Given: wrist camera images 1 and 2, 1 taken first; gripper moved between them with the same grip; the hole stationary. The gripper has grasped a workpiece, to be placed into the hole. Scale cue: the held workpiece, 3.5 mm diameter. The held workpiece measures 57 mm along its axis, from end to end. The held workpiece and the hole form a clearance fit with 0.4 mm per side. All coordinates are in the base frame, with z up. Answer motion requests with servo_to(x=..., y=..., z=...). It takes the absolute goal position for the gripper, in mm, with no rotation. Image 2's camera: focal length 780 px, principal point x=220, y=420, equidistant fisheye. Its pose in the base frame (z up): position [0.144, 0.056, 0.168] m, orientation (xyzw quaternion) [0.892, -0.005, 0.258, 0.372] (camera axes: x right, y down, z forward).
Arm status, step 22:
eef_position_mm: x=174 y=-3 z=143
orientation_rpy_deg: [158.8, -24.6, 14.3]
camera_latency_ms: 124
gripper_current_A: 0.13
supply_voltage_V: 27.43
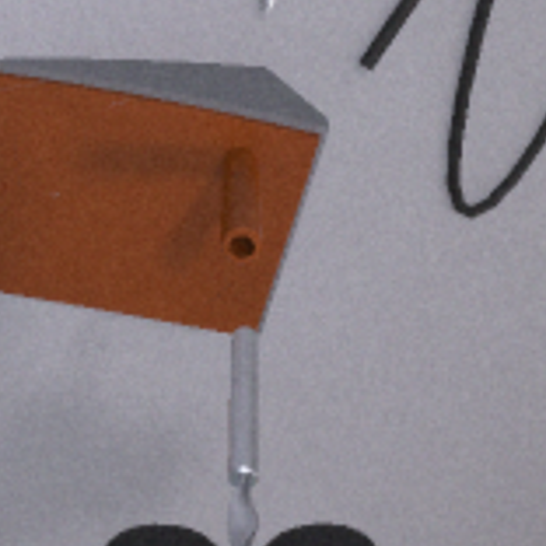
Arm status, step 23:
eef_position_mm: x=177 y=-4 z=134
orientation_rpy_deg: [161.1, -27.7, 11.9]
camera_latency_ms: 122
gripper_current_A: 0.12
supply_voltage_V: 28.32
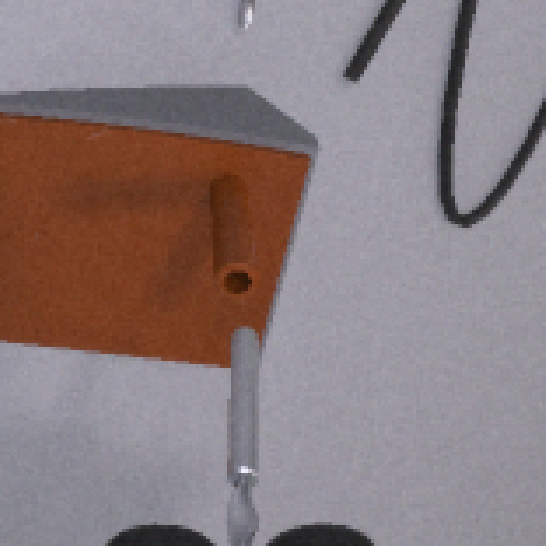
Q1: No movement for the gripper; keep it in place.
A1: servo_to(x=177, y=-4, z=134)

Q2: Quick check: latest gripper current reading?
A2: 0.12 A

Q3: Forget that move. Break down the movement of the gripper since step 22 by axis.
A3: x=3 y=-1 z=-9

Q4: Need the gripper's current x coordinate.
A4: 177
